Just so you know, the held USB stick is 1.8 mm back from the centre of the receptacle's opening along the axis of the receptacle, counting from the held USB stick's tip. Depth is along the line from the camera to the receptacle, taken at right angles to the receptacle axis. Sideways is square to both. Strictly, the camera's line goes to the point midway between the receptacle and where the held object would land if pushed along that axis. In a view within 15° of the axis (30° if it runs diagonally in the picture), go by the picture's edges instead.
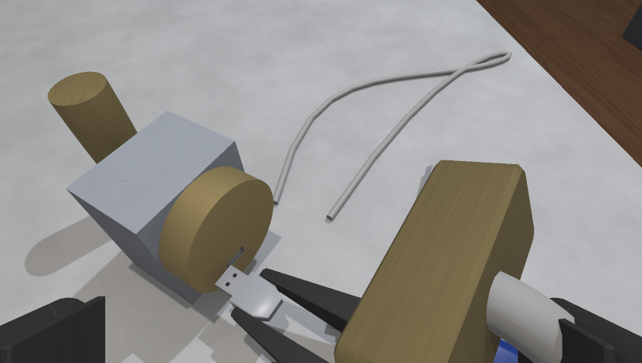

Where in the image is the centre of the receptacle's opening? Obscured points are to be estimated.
[235, 257]

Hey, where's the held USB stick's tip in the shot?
[223, 276]

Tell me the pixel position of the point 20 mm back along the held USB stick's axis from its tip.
[255, 296]

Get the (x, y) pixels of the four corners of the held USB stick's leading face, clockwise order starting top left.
[230, 264], [232, 268], [216, 287], [214, 284]

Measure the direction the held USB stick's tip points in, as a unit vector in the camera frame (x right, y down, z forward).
[-0.84, -0.39, 0.38]

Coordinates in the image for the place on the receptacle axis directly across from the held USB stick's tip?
[238, 259]

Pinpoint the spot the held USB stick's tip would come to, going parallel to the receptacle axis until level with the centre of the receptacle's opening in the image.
[221, 274]

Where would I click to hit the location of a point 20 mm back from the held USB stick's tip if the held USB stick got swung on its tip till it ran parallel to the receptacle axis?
[255, 295]

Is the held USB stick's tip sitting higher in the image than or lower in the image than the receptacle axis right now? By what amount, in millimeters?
10.5 mm lower

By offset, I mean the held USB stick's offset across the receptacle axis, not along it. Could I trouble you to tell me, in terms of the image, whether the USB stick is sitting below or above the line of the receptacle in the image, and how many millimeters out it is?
Below, 10.5 mm

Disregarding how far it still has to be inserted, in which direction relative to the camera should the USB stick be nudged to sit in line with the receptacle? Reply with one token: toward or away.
away

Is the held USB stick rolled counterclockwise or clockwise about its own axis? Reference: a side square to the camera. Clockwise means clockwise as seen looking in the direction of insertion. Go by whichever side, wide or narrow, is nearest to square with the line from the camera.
clockwise
